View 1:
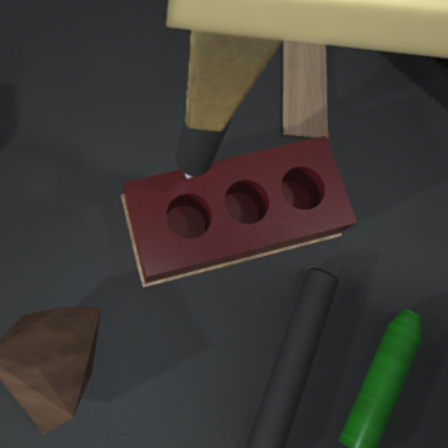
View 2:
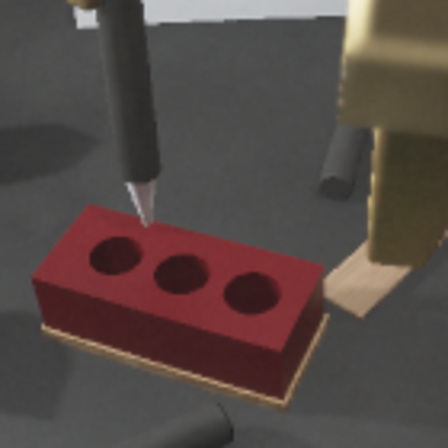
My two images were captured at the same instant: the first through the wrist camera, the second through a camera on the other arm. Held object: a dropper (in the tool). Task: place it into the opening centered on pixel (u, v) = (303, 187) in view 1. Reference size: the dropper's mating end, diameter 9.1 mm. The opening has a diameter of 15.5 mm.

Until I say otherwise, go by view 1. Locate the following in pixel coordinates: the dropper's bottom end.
(188, 175)
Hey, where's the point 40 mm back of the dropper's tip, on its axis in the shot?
(201, 136)
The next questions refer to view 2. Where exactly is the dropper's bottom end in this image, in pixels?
(147, 224)
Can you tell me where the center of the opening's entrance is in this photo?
(252, 293)
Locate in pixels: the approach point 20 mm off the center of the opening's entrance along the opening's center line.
(248, 237)
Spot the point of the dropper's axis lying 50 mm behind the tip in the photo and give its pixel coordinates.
(127, 75)
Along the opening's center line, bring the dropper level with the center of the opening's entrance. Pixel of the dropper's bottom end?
(148, 228)
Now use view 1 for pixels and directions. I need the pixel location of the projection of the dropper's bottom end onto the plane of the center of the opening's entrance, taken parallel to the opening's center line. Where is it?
(188, 176)
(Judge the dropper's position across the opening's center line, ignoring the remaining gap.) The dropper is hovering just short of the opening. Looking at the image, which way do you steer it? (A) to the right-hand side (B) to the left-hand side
A
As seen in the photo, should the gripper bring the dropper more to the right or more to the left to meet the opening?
It should bring it more to the right.
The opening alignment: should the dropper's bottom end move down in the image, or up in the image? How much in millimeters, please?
down, 3.1 mm
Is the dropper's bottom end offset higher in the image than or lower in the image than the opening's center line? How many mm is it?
higher, 3.1 mm
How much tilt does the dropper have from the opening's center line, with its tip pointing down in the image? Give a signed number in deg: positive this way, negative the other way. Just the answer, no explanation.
1
